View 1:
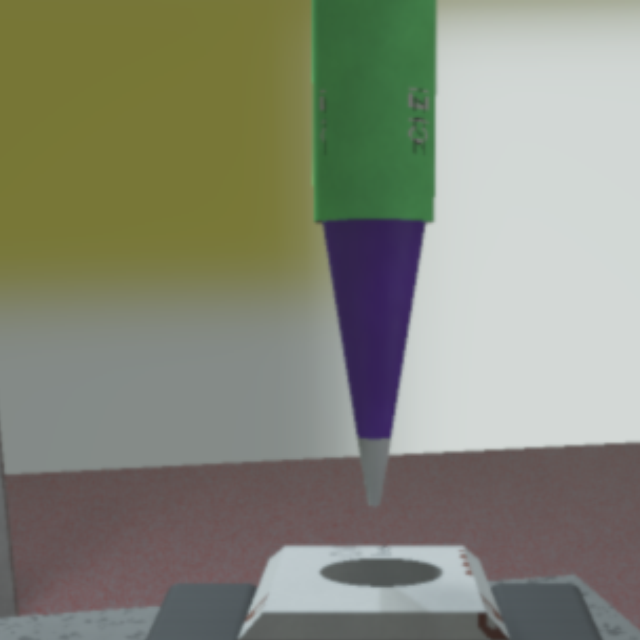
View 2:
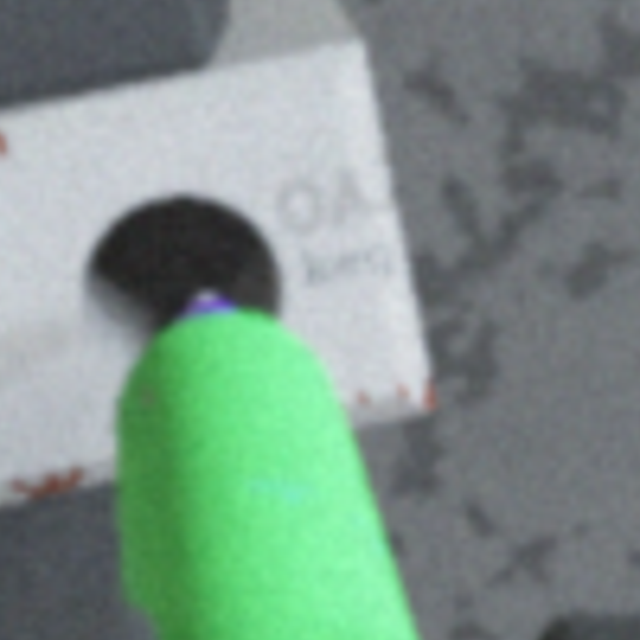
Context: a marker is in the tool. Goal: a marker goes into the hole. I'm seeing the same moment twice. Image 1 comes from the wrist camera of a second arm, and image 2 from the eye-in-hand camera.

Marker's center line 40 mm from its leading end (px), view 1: (374, 117)
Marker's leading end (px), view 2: (203, 302)
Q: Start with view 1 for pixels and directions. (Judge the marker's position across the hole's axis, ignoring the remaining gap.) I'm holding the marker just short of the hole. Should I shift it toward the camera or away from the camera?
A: I should shift it toward the camera.
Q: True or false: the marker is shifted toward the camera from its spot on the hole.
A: False
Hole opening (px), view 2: (182, 294)
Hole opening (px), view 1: (381, 571)
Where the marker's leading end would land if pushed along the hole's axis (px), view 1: (374, 568)
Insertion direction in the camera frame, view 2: [-0.05, -0.25, 0.97]
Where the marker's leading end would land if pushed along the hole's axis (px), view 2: (199, 278)
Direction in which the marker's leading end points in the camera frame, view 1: [0.00, 0.98, 0.20]
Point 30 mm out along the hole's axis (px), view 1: (381, 289)
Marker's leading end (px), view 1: (374, 505)
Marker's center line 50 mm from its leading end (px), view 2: (246, 528)
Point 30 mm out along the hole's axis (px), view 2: (201, 410)
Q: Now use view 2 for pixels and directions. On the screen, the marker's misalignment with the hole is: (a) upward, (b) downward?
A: (a) upward
